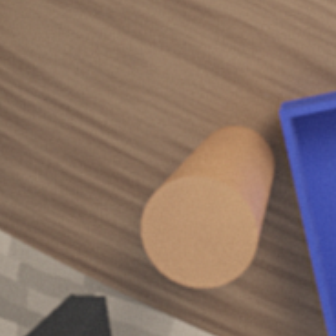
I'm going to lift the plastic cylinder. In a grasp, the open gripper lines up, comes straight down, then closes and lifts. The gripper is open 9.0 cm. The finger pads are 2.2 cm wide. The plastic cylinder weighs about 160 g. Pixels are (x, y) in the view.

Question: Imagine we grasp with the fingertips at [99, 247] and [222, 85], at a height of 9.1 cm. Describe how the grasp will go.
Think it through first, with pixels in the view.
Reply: Way in: clear.
The fingers overlap it by 2.6 cm from their tips.
They meet a corner or a slope.
That's too steep for friction to hold.
Answer: It slips out as the fingers close.
